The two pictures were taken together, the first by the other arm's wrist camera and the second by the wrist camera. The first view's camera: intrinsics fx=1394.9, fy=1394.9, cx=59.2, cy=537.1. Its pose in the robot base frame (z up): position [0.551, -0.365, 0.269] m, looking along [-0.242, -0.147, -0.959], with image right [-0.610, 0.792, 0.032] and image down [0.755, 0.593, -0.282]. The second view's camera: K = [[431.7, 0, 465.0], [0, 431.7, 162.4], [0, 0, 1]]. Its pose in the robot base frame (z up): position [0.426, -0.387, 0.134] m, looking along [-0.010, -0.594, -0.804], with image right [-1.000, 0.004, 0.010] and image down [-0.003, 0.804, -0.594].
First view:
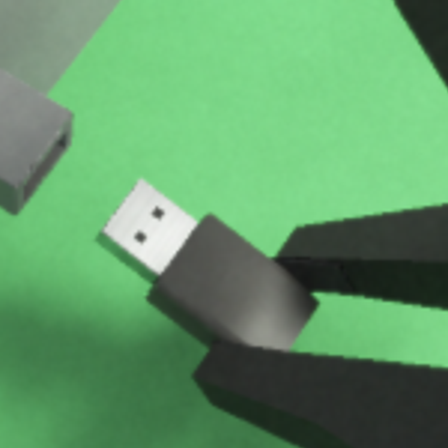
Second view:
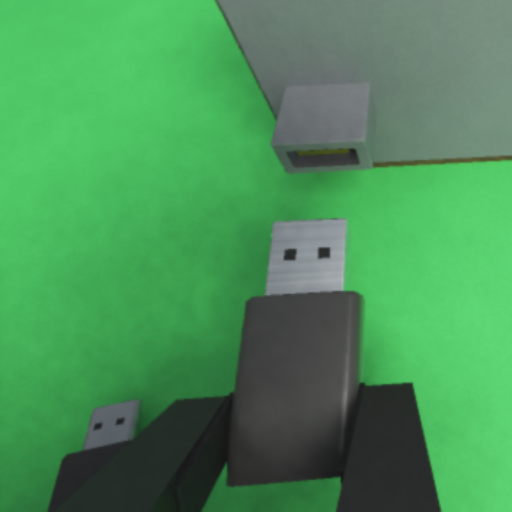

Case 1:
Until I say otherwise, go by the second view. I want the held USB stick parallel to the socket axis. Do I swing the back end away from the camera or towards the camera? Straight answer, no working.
towards
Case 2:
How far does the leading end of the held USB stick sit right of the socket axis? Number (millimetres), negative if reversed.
0
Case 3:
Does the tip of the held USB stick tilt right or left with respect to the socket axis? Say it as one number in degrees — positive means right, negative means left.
-4
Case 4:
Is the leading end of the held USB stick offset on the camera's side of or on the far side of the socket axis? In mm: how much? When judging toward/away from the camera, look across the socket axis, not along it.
0 mm
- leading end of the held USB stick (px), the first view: (117, 208)
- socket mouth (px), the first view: (45, 166)
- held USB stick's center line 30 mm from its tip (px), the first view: (262, 321)
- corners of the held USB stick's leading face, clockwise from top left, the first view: (141, 176), (132, 187), (93, 241), (100, 230)
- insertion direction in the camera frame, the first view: [-0.83, -0.54, 0.13]
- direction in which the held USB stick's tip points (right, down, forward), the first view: [-0.80, -0.59, -0.10]
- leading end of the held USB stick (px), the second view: (313, 222)
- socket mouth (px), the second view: (324, 158)
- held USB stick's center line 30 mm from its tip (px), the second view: (298, 427)
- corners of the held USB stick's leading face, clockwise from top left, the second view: (272, 220), (346, 217), (352, 224), (281, 227)
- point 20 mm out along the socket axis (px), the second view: (309, 256)
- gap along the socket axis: 14 mm
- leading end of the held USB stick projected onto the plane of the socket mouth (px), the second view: (323, 157)
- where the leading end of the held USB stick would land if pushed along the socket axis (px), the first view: (45, 165)
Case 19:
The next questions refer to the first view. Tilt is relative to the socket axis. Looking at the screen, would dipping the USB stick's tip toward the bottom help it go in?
Yes
